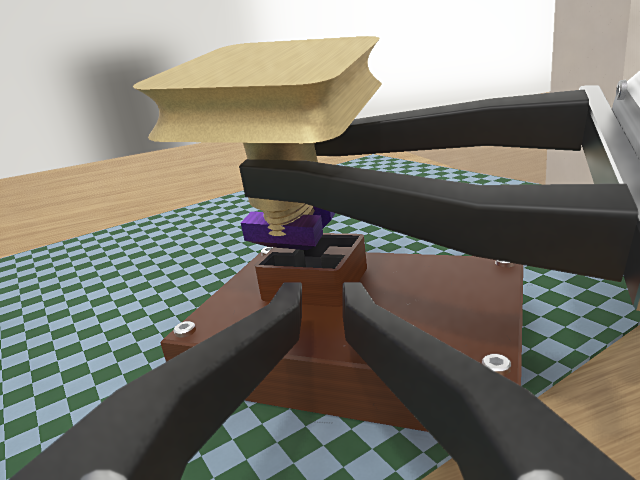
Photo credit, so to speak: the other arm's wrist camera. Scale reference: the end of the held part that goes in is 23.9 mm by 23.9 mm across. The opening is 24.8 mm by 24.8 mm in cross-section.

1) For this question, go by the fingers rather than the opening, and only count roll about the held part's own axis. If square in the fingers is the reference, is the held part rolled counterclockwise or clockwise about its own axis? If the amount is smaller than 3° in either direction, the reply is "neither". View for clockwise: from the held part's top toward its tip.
neither
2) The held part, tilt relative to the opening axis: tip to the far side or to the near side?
far side
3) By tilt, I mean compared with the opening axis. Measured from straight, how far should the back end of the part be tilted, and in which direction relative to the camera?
9°, away from the camera
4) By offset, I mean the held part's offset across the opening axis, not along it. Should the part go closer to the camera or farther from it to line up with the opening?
Closer
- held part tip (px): (294, 238)
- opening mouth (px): (311, 249)
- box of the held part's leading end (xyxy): [268, 226, 320, 250]
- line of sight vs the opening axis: 67°
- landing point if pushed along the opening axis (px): (296, 249)
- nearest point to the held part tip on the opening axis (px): (309, 237)
